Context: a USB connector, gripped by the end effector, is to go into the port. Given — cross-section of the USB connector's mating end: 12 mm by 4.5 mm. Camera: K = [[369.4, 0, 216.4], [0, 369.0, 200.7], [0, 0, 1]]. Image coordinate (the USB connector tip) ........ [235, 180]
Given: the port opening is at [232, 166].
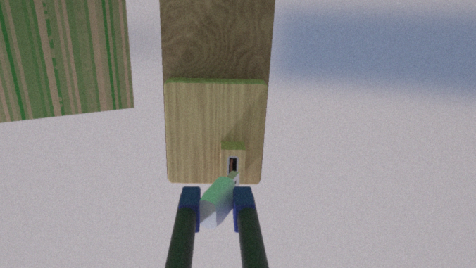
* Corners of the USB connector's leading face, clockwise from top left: [231, 170], [239, 171], [239, 191], [231, 189]
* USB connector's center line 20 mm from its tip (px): [219, 199]
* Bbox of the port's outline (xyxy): [228, 157, 237, 175]
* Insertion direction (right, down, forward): [0.00, -0.46, 0.89]
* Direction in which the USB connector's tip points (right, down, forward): [0.43, -0.51, 0.74]
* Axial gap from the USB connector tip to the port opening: 38 mm
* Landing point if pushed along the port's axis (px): [232, 156]
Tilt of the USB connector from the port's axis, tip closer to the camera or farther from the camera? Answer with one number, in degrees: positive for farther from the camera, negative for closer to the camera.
-4.2
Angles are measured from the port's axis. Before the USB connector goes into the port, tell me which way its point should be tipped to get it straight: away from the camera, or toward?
Away
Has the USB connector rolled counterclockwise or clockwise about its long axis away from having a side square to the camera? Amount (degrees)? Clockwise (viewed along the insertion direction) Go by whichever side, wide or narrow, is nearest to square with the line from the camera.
33.1 deg counterclockwise
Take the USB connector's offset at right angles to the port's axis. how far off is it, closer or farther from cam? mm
closer, 7 mm
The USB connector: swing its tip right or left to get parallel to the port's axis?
Left
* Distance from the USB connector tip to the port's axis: 7 mm
